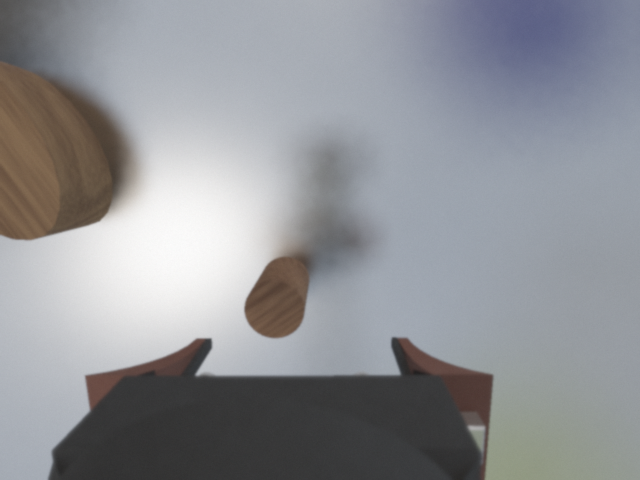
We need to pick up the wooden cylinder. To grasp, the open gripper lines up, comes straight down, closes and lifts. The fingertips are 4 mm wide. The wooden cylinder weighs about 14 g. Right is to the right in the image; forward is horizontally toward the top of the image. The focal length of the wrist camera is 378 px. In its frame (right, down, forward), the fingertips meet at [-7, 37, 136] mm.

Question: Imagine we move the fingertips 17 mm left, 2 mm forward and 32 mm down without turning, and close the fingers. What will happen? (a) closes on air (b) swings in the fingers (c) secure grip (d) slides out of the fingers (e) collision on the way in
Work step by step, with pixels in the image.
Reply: Open fingertips: [195, 304] and [339, 303]
Their height above the table: 38 mm
Way in: clear.
The fingers overlap it by 5 mm from their tips.
Width at the pads: 26 mm
Once gripped, the pads press on it head-on.
Weight: about 14 g
Center of mass: [280, 293], 1 mm horizontally from the middle of where it's gripped
The pads can hold that.
Answer: c

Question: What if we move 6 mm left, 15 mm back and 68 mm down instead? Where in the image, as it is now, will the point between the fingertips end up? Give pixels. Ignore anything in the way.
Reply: [299, 310]
